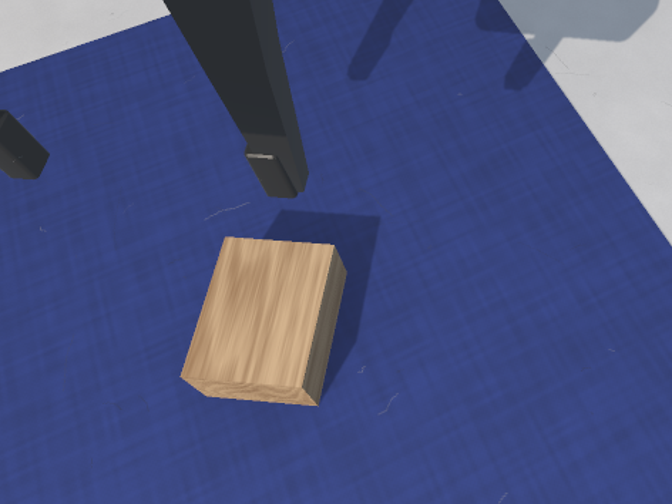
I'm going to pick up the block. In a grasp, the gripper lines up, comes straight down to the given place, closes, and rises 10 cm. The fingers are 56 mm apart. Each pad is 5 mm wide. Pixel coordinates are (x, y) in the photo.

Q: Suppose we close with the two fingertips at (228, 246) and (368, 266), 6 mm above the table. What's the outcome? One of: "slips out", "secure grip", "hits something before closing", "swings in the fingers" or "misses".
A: slips out
